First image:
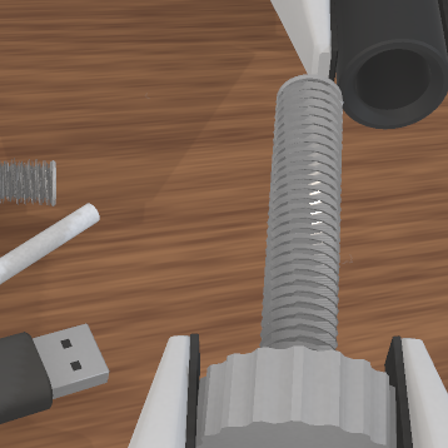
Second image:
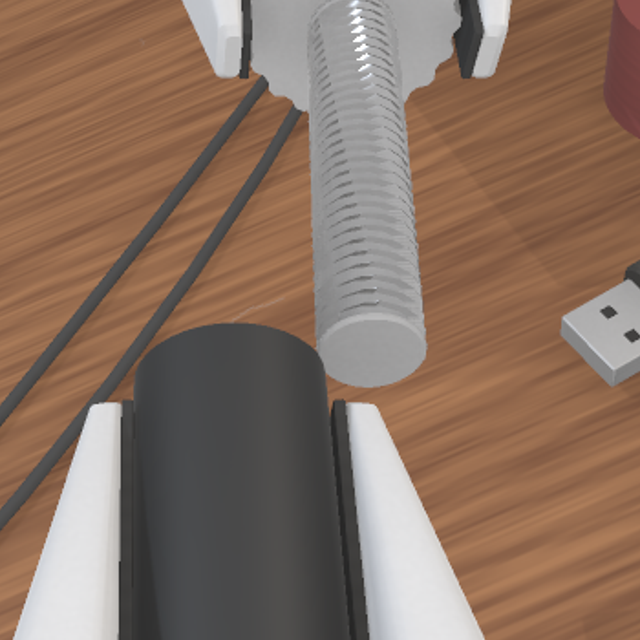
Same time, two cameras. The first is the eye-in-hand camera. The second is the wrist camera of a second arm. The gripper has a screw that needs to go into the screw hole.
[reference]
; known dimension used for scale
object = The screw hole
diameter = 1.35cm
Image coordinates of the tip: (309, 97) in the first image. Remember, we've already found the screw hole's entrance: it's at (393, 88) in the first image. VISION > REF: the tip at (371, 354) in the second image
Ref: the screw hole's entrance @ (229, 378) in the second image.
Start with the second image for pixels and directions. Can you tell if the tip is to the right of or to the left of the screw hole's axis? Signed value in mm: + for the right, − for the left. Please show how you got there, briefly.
Tip at (371, 354), screw hole at (229, 378)
Gap along the axis ≈ 2.9 mm
Pushed straight in, it lands at (374, 377)
Its miss has a component of 144.5 px to the right
Scale that way ≈ 9.59 px/mm
Offset = 144.5 / 9.59 = 15.1 mm
Final answer: 15.1
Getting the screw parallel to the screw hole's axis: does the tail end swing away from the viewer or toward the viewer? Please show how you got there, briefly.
Tip at (371, 354)
50 mm back along its center line: (353, 65)
If it were straight, that would be at (334, 35)
The difference has a component of 30.3 px away from the viewer
At about 6.14 px/mm, that's 30.3 / 6.14 = 4.9 mm
Its tail end leans asin(4.9 / 50) = 6° that way, so its tip points toward the viewer
Final answer: toward
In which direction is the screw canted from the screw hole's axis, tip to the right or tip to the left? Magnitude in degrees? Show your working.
Tip at (371, 354)
50 mm back along its center line: (353, 65)
If it were straight, that would be at (334, 35)
The difference has a component of 18.3 px to the right
At about 7.89 px/mm, that's 18.3 / 7.89 = 2.3 mm
Its tail end leans asin(2.3 / 50) = 3° that way, so its tip points to the left
Final answer: left, 3 degrees
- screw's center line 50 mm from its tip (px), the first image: (298, 345)
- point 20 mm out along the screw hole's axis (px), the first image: (404, 169)
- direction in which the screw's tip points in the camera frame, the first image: [0.08, -0.90, 0.44]
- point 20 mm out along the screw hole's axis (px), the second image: (223, 233)
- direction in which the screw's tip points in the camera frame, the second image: [-0.06, 0.80, -0.59]
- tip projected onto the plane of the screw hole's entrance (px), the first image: (309, 86)
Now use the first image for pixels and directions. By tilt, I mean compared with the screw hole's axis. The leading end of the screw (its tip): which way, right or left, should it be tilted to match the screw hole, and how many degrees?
Left, 4°
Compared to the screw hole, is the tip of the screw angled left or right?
Right.
